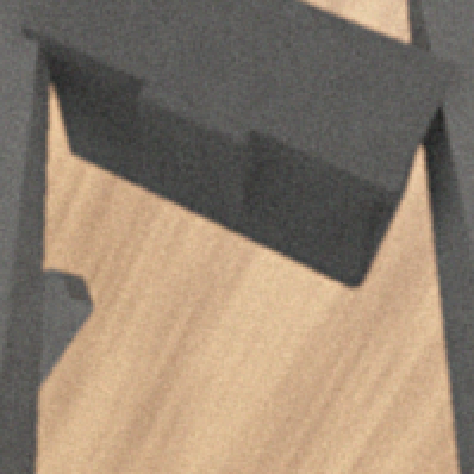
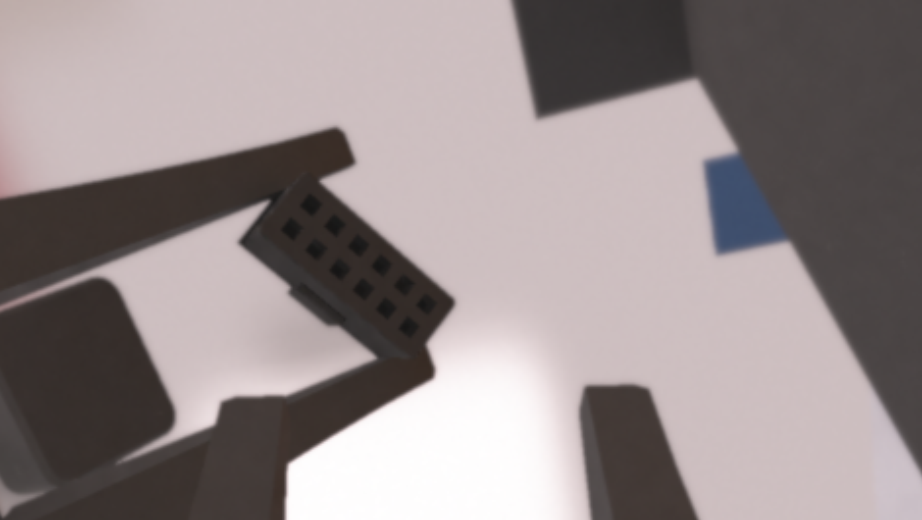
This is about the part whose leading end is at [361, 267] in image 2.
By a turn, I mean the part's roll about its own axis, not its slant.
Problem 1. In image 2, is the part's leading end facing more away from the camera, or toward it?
toward
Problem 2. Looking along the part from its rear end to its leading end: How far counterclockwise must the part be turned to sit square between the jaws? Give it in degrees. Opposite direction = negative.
29.1
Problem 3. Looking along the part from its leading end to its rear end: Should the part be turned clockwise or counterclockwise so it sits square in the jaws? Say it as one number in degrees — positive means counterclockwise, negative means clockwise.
-29.1
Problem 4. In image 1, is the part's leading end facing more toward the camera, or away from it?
away
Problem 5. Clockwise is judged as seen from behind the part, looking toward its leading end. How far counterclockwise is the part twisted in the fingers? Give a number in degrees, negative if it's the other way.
-29.1
